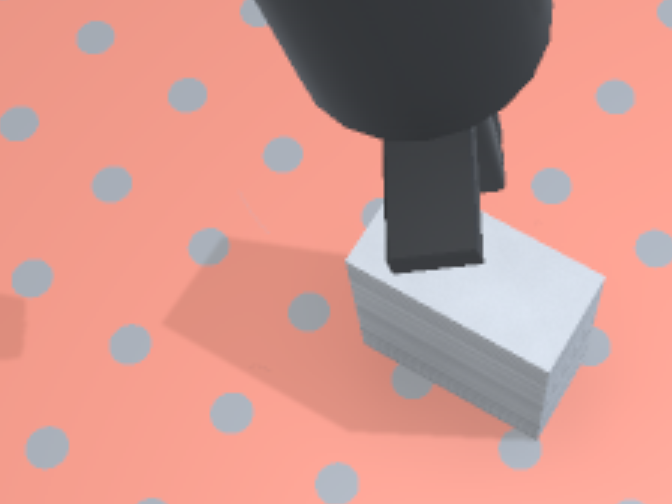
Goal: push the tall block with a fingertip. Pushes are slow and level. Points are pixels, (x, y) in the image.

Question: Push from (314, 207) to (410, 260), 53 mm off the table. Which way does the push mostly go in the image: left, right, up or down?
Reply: right

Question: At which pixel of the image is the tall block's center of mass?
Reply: (474, 313)

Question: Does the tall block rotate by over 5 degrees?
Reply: No
